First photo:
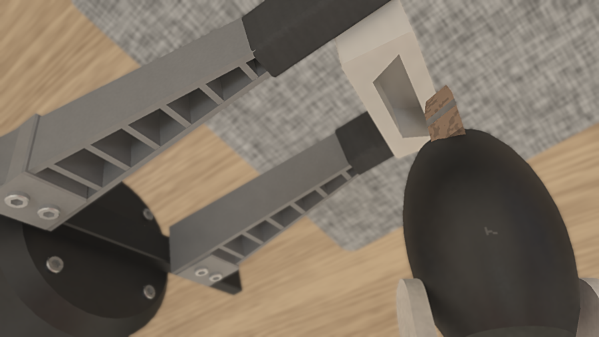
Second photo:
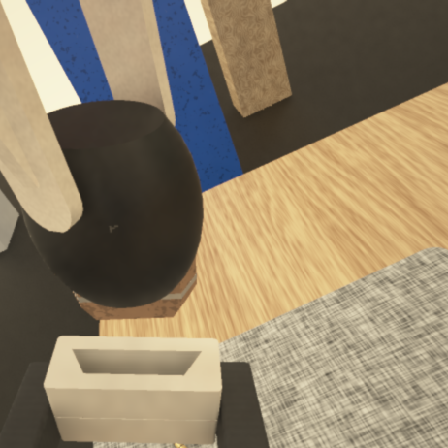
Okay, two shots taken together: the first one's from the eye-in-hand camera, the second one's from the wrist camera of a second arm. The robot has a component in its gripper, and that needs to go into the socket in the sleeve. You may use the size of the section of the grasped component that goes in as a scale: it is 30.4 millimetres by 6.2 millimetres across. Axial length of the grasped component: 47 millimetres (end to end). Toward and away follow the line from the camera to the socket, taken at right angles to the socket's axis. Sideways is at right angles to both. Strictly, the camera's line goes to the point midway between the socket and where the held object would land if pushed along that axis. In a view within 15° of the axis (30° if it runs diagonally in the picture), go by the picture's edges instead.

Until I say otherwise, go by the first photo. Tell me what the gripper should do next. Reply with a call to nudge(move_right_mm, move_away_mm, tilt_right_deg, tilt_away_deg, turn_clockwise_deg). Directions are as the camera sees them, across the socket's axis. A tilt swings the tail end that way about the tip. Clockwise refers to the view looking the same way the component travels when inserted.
nudge(-7.7, 0.1, 5, 4, 0)
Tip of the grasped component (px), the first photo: x=447, y=124
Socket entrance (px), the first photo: x=403, y=106
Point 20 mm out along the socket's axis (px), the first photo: x=427, y=172
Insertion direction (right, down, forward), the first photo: [-0.12, -0.81, 0.58]
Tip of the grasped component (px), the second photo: x=135, y=311
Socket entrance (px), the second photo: x=135, y=361
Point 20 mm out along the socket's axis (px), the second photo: x=129, y=301
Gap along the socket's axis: 9.9 mm
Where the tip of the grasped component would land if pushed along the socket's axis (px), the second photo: x=137, y=338
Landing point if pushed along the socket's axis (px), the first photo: x=434, y=93
